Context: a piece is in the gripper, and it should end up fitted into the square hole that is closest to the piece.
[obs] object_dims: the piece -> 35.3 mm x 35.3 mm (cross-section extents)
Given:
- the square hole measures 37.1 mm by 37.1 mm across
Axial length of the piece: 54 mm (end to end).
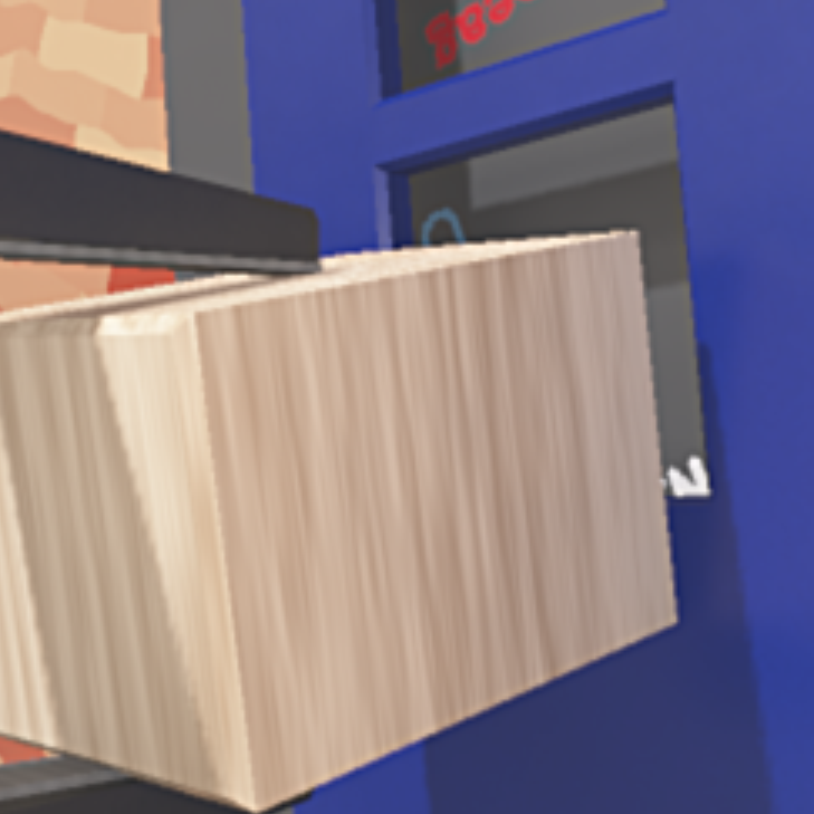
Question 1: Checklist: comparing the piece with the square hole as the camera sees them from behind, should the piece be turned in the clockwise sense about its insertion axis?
No

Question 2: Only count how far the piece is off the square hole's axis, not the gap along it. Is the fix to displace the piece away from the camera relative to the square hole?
Yes

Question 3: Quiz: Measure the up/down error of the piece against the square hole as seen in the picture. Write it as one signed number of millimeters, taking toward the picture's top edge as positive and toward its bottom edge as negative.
-10.4 mm

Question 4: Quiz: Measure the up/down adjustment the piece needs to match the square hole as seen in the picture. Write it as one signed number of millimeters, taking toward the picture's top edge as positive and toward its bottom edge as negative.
+10.4 mm

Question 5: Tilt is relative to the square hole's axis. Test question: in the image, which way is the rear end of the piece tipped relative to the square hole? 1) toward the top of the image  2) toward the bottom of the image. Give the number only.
2
